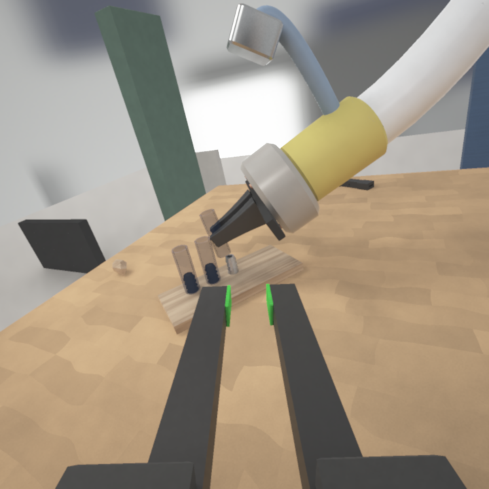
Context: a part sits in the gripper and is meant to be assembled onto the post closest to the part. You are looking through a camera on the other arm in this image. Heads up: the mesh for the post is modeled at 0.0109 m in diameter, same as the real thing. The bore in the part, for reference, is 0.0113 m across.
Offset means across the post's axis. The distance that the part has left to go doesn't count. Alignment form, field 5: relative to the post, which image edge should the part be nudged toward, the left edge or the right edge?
Right edge
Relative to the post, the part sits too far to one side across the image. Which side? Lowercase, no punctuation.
left
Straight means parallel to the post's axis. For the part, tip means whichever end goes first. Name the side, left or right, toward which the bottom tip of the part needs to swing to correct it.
left
